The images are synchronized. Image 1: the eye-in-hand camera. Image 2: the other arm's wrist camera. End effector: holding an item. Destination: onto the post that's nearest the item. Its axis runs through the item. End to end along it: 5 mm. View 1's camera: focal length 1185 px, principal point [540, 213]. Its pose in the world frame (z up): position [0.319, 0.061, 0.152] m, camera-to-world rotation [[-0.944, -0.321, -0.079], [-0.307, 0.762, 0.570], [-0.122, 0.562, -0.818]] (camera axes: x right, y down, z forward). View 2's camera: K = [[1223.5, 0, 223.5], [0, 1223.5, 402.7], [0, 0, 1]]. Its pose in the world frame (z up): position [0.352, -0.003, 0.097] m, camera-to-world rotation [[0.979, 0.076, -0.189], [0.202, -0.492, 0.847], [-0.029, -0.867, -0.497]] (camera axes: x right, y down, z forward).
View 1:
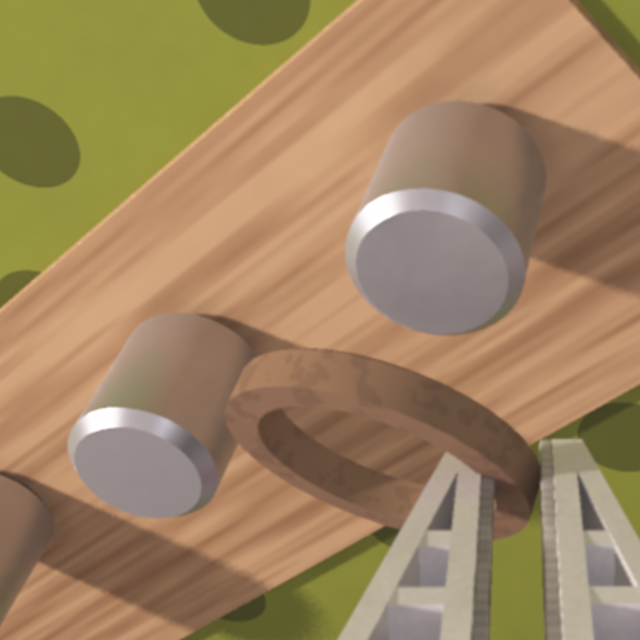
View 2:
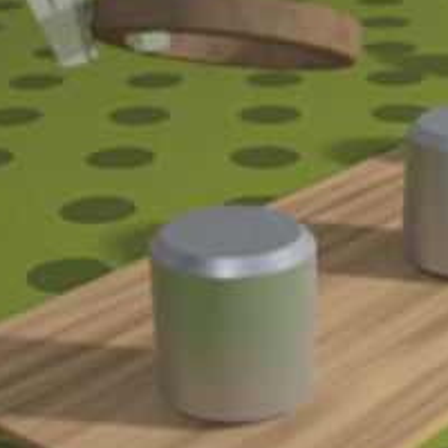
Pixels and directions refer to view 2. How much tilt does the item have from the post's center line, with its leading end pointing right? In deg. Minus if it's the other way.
-7
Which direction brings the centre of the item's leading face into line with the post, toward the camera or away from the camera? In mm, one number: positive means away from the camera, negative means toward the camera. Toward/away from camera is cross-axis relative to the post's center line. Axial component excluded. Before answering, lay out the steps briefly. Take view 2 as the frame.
View 2: leading end at [223, 51], post at [231, 230]
View 1: leading end at [391, 431], post at [431, 274]
Let g be the gap along the axis, d the offset away from view 2's camera, and s the offset to the right in view 2
s ≈ -0.4 mm
In view 2 it looks 24.8 mm out along the axis: 0.93 g + 0.37 d = 24.8
In view 1 it looks 19.1 mm out along the axis: 0.63 g + 0.76 d + 0.15 s = 19.1
Solving: g = 24.8 mm, d = 4.6 mm
Answer: -4.6
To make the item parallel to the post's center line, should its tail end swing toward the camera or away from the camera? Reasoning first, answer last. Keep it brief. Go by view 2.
If it were straight, the item would be seen about 76° from end-on
It's seen about 97° from end-on
Its tail end leans 97 - 76 = 21° away from the camera, so its leading end points toward the camera
Answer: toward
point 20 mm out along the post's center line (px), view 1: [398, 375]
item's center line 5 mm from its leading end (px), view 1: [376, 470]
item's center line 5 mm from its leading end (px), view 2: [227, 14]
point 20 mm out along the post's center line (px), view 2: [227, 94]
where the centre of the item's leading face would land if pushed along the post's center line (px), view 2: [228, 219]
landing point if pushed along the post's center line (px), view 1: [432, 299]
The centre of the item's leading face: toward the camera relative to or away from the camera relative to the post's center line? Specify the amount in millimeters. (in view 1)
4.2 mm away
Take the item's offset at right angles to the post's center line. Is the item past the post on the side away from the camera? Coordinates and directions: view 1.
Yes
